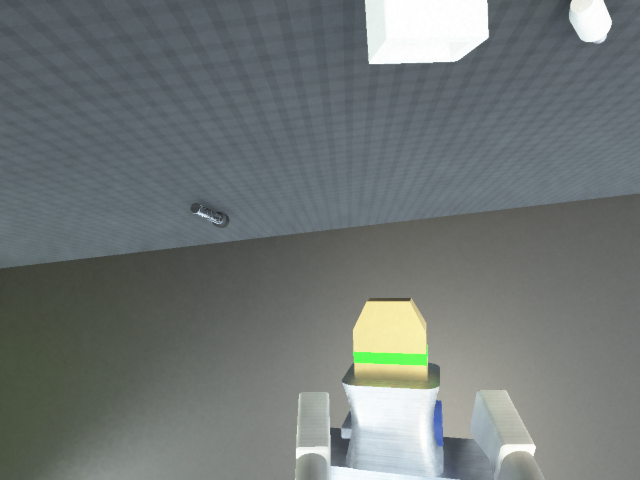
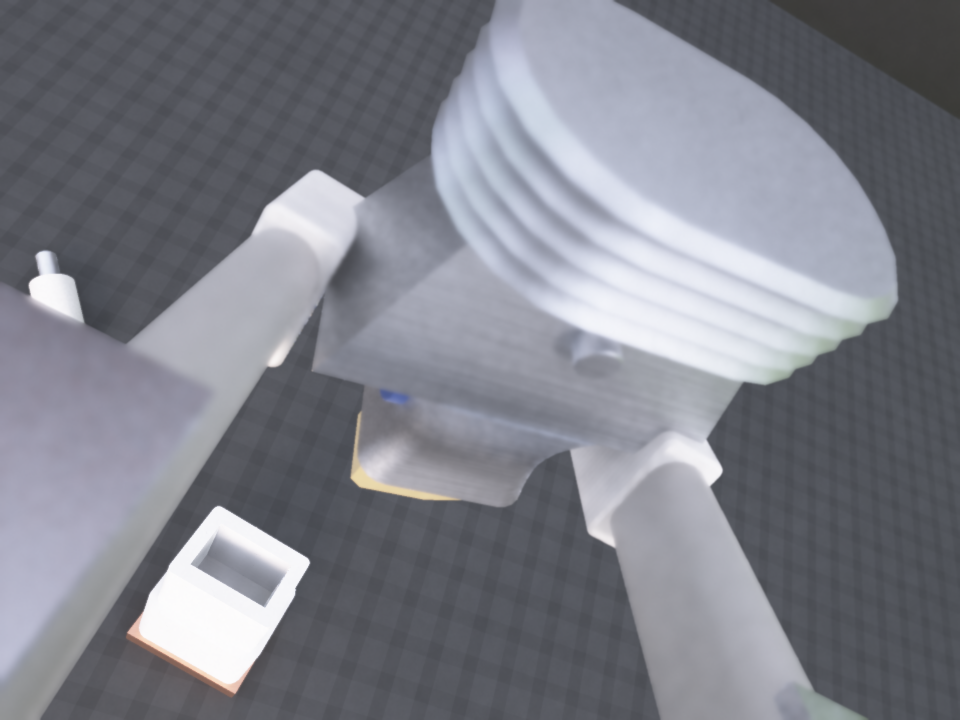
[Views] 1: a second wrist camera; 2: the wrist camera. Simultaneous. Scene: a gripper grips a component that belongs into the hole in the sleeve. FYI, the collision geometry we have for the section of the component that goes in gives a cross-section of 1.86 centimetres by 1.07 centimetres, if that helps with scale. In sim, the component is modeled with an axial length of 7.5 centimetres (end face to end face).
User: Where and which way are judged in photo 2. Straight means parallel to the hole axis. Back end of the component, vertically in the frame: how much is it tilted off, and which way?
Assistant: 5°, down

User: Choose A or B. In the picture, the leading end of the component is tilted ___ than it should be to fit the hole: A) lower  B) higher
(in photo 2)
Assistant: B

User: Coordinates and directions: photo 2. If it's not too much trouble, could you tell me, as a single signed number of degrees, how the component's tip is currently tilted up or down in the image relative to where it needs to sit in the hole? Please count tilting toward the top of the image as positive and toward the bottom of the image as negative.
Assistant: +5°

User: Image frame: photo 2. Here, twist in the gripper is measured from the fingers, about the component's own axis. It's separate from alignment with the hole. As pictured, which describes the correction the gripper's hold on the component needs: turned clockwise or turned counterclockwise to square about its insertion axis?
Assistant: It needs to be turned clockwise.

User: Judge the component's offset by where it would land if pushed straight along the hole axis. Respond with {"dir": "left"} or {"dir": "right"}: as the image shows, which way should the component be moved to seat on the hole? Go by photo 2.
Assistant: {"dir": "left"}

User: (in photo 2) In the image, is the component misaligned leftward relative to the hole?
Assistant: No

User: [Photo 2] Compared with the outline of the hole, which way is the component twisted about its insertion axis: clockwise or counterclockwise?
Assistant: It's twisted counterclockwise.

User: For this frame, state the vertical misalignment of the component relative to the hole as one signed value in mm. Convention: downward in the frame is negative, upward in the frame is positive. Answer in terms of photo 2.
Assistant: -7 mm

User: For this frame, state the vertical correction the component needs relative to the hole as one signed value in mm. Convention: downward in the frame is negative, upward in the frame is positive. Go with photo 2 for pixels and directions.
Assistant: +7 mm
